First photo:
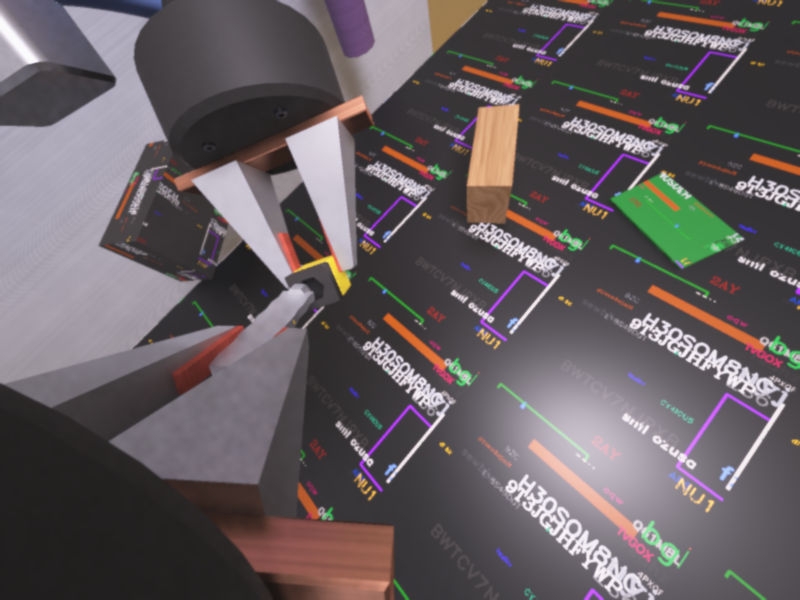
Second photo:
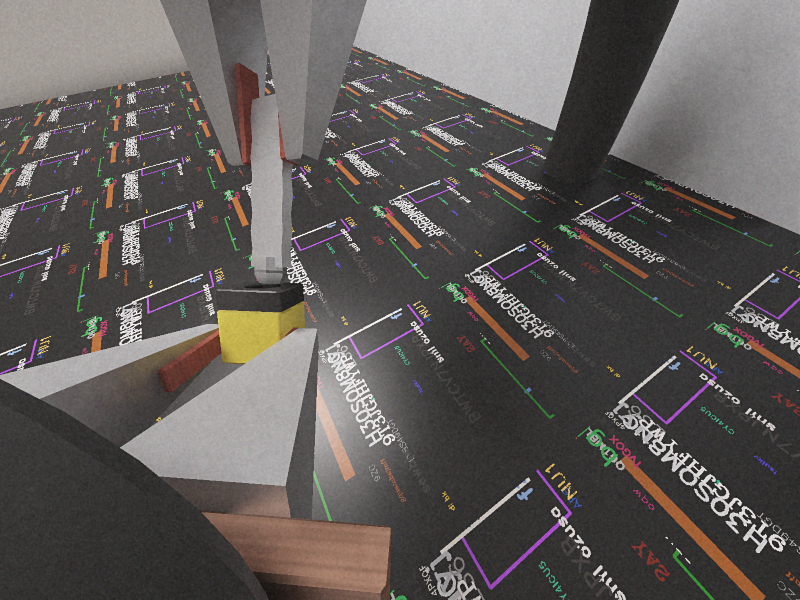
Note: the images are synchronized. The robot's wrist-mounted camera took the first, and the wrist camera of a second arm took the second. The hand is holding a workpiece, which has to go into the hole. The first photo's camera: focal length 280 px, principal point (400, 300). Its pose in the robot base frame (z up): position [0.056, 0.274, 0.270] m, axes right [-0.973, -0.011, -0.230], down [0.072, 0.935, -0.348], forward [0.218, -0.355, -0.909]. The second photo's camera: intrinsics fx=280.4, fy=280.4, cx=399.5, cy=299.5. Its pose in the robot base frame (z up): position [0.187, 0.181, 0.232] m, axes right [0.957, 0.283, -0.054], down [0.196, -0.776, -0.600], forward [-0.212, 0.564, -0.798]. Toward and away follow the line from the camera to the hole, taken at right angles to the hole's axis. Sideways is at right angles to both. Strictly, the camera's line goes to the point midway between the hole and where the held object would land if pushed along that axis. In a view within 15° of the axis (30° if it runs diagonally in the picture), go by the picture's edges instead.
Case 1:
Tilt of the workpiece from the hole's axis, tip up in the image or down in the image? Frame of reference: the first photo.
up
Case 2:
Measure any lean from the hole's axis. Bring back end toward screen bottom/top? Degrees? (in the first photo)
Toward screen top, 6°
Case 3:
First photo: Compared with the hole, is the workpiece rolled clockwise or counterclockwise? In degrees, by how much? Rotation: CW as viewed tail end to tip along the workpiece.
clockwise, 20°
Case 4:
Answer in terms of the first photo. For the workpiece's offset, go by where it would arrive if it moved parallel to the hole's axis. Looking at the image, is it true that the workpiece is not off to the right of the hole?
Yes
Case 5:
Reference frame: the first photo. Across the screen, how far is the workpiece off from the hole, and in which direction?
4 mm to the left
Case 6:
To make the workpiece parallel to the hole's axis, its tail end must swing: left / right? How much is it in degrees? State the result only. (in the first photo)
left, 1°
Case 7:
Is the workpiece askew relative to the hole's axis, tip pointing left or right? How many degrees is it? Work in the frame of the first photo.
left, 1°
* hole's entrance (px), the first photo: (312, 289)
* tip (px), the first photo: (303, 290)
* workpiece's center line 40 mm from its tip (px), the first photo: (260, 339)
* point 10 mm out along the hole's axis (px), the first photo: (303, 296)
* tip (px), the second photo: (271, 283)
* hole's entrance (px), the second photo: (262, 285)
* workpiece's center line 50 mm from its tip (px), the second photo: (271, 120)
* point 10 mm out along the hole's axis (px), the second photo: (260, 255)
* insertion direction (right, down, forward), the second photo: [-0.03, 0.98, 0.20]
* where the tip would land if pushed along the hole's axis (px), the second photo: (271, 286)
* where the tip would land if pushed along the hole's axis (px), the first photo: (304, 289)
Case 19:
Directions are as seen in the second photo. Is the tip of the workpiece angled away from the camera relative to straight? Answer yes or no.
no
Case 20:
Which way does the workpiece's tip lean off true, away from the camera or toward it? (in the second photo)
Toward
